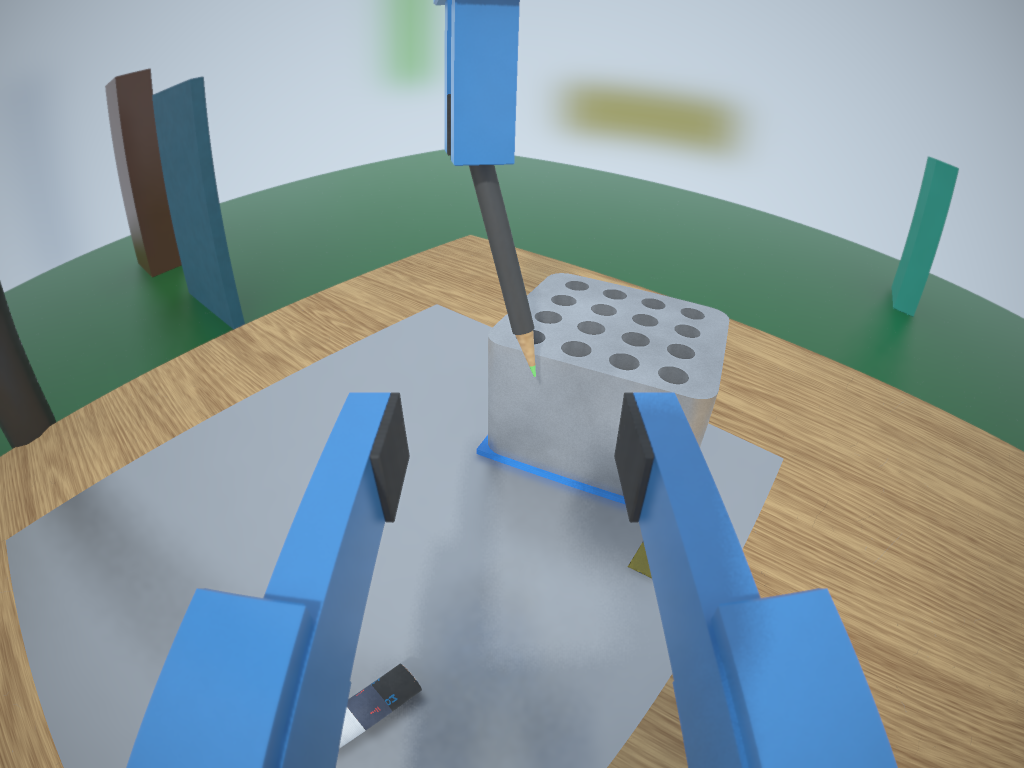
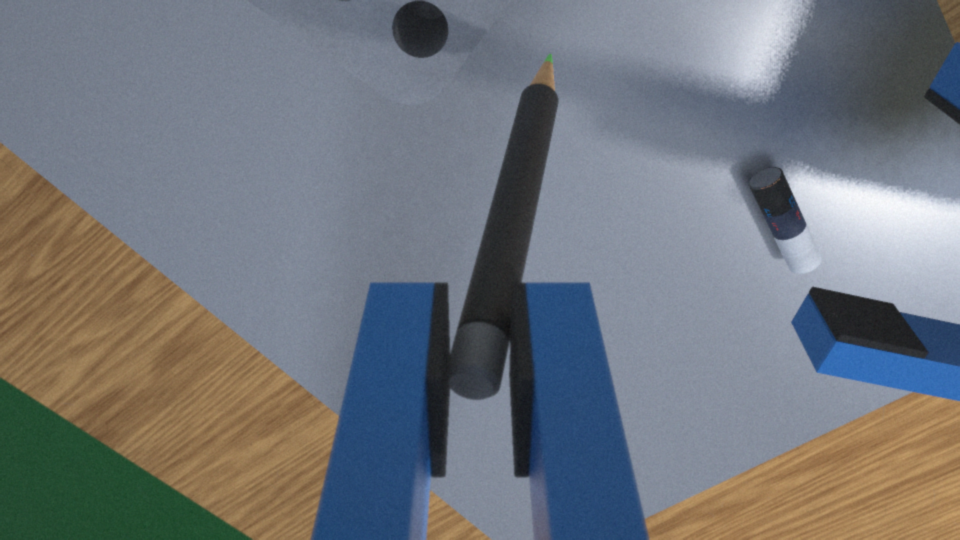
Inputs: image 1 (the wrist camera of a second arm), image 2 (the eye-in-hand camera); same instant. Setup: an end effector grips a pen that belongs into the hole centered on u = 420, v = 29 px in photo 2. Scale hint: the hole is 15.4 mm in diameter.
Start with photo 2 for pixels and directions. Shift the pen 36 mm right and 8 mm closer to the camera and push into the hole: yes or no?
No. That move goes the wrong way. Tilt the pen's rear end 11° right and 13° closer to the camera, pivoting on its leading end. Move the pen 36 mm left and 8 mm closer to the camera. Then guide it straight in.
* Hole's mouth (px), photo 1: [530, 336]
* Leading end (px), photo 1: [534, 376]
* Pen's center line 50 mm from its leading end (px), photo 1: [508, 271]
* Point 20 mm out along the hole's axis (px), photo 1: [532, 301]
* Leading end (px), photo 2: [550, 55]
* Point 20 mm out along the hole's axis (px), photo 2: [414, 50]
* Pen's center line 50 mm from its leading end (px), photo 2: [524, 164]
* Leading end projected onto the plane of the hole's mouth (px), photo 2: [550, 55]
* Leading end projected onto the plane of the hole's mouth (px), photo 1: [534, 376]
